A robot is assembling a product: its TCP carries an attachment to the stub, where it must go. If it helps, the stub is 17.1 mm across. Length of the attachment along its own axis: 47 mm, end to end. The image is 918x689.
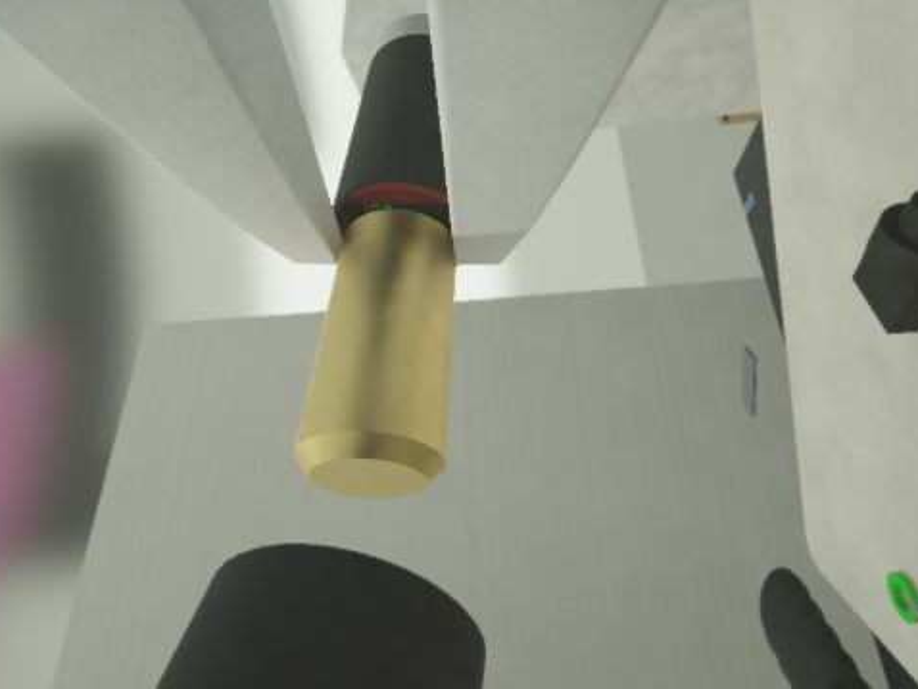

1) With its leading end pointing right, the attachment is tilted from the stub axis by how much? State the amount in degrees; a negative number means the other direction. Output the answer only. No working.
+10

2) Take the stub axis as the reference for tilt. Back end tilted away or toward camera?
toward
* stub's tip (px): (368, 480)
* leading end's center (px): (347, 625)
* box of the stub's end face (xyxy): [308, 458, 427, 498]
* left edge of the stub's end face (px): (308, 475)
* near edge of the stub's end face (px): (371, 458)
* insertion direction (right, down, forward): [0.02, -0.74, 0.67]

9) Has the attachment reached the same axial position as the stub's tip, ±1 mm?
no
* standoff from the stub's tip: 13.2 mm
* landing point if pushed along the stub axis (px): (367, 480)
